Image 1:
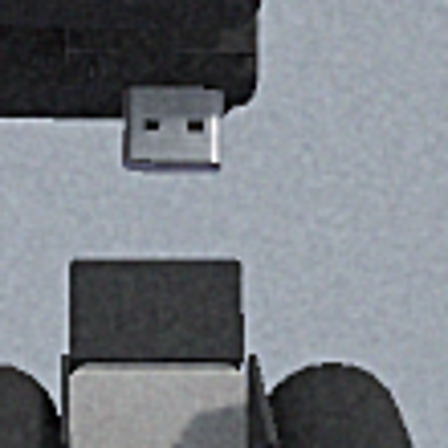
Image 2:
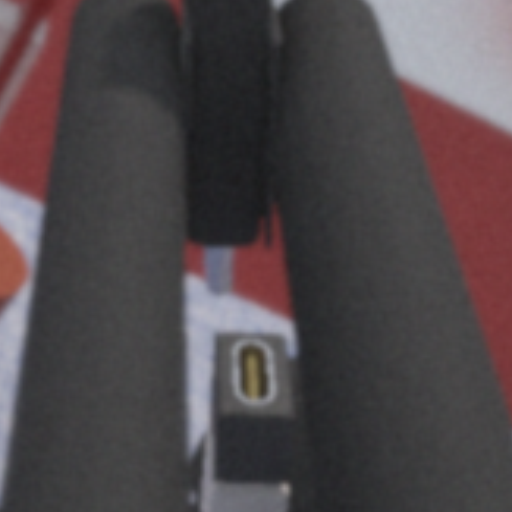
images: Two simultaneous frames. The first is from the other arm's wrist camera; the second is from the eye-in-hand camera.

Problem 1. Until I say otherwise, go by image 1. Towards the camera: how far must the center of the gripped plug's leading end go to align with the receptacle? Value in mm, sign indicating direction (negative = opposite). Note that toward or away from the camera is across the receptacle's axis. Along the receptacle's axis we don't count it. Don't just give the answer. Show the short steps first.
Image 1: tip at (172, 168), receptacle at (153, 271)
Image 2: tip at (217, 273), receptacle at (253, 371)
Let g be the gap along the axis, d the offset away from image 1's camera, and s the offset to the right in image 1
s ≈ 1.6 mm
In image 1 it looks 8.5 mm out along the axis: 0.96 g - 0.28 d = 8.5
In image 2 it looks -4.4 mm across the axis (right is positive): -1.0 d - 0.05 s = -4.4
Solving: g = 10.1 mm, d = 4.3 mm
Final answer: 4.3
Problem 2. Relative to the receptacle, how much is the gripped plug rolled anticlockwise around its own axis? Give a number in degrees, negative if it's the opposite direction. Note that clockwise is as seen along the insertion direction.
1
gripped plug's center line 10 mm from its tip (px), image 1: (173, 57)
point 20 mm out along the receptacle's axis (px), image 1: (150, 37)
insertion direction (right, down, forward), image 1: [0.00, 0.96, -0.29]
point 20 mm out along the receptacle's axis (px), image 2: (268, 198)
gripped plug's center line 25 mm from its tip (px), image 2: (227, 42)
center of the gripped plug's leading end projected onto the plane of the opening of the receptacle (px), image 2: (211, 357)
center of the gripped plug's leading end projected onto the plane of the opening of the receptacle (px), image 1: (174, 285)
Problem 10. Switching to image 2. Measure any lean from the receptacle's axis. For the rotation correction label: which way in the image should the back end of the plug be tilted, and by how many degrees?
Right, 2°
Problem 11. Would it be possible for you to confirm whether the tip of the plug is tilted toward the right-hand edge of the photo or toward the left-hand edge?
It is tilted toward the right-hand edge.
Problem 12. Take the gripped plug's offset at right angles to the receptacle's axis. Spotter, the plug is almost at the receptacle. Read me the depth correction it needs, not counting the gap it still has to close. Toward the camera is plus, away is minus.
+1.5 mm
